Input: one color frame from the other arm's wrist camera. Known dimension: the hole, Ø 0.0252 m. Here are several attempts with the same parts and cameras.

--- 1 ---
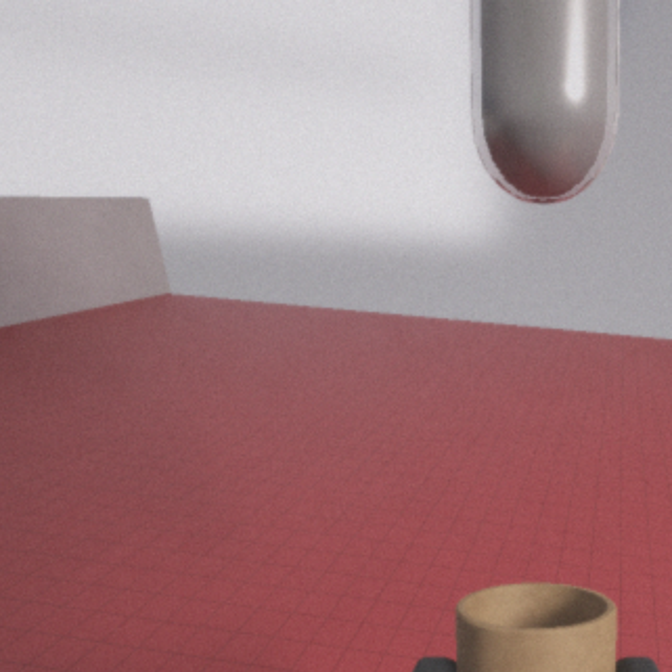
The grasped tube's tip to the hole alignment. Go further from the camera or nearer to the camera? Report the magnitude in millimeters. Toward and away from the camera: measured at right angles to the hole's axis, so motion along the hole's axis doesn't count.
Nearer, 2 mm

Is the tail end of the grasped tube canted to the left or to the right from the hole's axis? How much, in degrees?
0°

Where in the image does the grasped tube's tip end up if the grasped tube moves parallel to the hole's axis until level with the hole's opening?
(543, 600)

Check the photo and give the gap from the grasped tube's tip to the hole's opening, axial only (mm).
68 mm

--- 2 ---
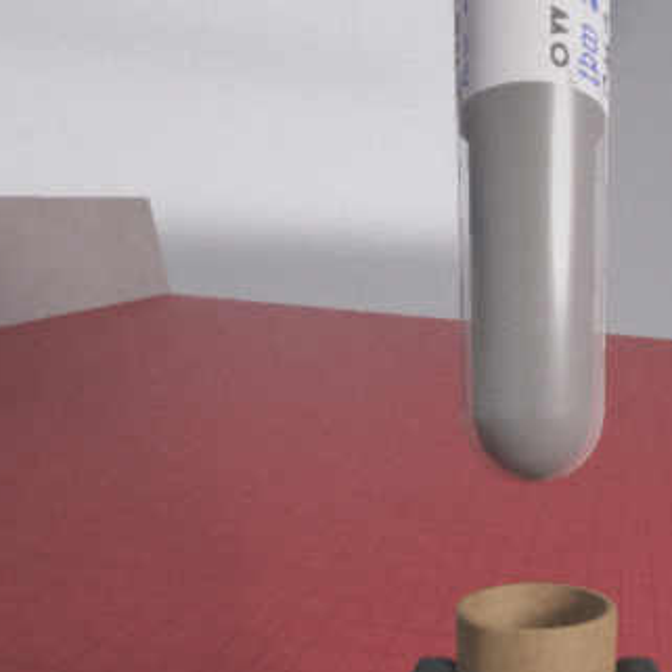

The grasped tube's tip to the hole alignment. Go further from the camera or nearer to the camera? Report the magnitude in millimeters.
Further, 1 mm

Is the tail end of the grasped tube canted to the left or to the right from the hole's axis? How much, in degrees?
0°

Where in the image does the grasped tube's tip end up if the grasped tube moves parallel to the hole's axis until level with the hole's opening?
(532, 604)

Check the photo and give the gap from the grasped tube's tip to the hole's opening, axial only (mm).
21 mm

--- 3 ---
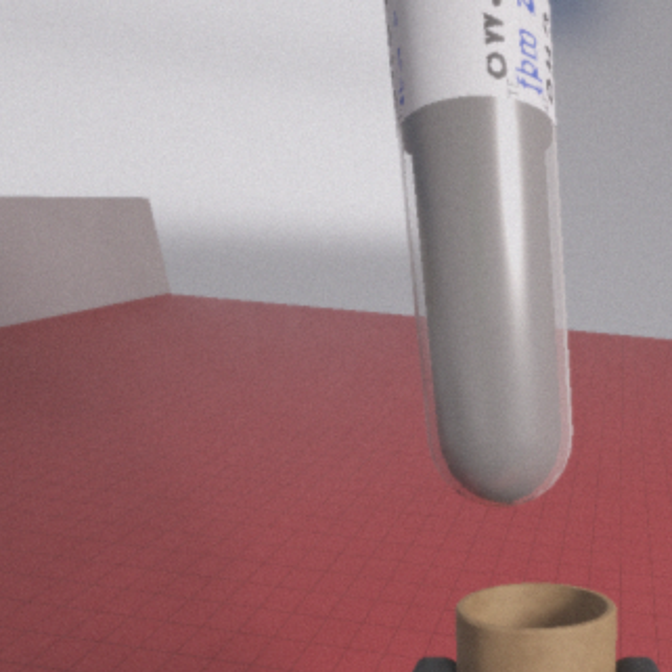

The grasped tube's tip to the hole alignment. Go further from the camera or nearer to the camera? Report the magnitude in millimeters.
Further, 2 mm

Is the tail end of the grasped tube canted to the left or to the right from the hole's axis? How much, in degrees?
Left, 4°

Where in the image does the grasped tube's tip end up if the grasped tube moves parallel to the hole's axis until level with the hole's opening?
(506, 608)

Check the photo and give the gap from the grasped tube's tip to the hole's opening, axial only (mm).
18 mm

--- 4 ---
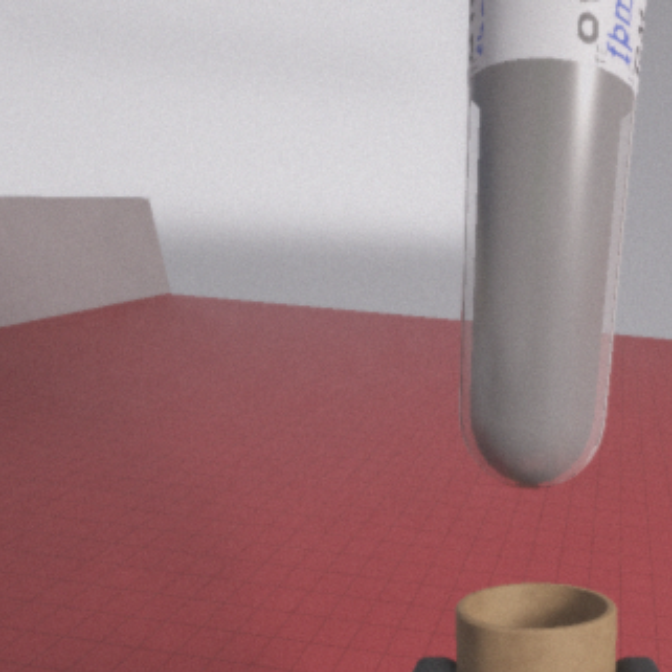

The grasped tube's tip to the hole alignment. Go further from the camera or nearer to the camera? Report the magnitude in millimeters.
Further, 2 mm

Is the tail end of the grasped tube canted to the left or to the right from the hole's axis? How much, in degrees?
Right, 4°

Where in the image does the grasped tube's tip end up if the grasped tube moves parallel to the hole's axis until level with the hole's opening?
(527, 607)

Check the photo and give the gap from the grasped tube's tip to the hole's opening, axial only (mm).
21 mm

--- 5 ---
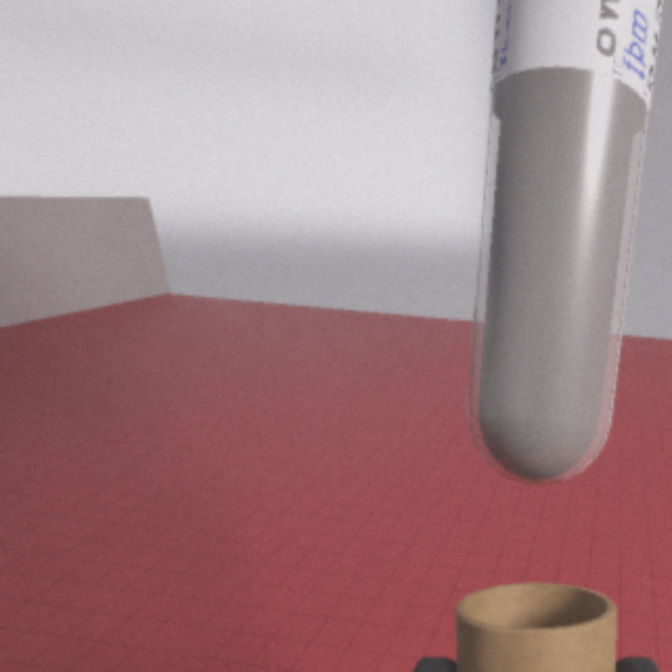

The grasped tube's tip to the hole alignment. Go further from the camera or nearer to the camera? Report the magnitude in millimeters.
Further, 2 mm

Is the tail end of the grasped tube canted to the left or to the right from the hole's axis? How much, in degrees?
Right, 6°

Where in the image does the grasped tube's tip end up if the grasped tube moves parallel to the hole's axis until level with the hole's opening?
(532, 606)

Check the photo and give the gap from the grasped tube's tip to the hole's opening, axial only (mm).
21 mm

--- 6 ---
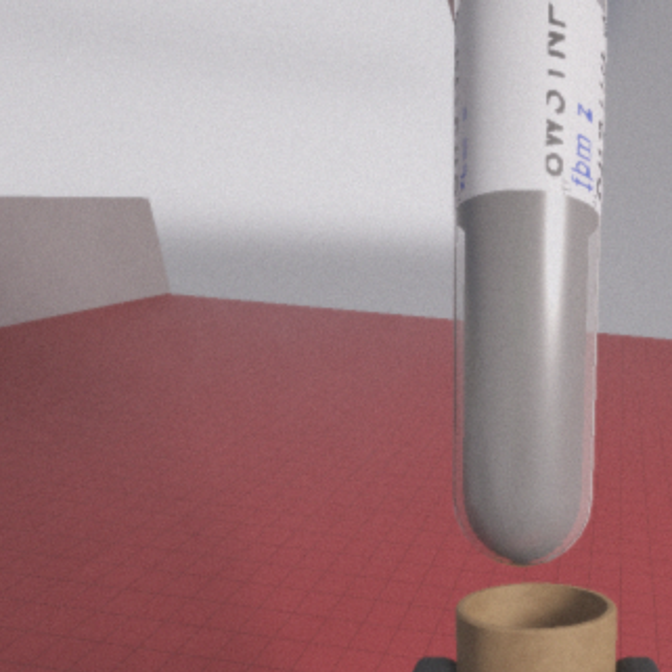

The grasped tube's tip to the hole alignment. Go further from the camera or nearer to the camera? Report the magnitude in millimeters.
Further, 1 mm

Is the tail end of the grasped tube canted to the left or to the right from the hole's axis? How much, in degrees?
Right, 1°

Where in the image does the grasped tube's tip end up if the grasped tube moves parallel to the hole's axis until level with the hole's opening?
(521, 605)

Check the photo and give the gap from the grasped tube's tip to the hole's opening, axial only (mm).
7 mm

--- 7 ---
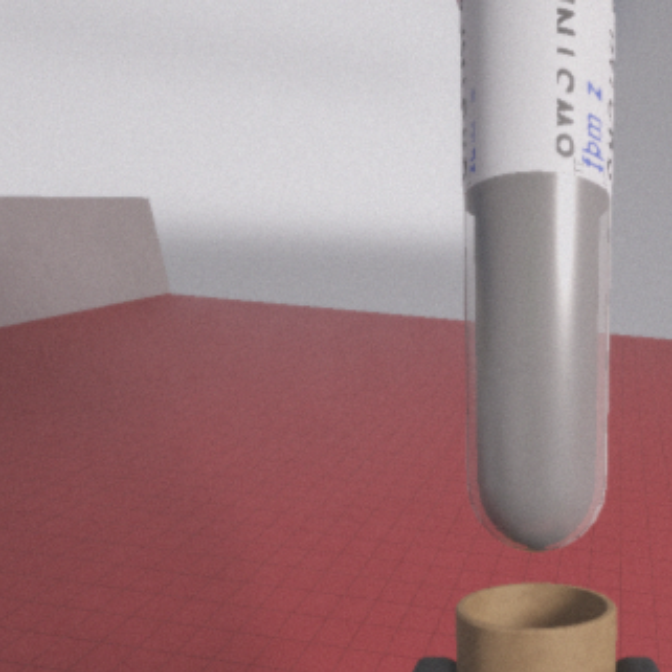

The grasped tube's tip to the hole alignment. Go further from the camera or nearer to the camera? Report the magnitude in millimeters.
Further, 1 mm

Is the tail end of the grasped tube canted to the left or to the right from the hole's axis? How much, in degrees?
0°

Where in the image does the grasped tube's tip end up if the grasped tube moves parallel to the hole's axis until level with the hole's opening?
(536, 604)

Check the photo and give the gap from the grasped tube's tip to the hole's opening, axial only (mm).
10 mm

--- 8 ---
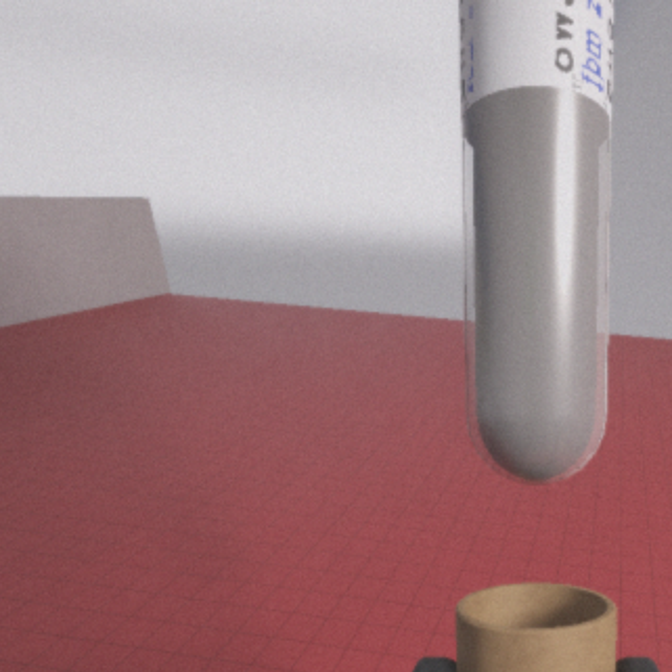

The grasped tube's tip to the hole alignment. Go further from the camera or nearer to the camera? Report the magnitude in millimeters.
0 mm

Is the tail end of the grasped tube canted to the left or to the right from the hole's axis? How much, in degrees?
0°

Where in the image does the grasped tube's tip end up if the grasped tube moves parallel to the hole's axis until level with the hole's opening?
(535, 603)

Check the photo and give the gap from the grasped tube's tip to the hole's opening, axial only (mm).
21 mm
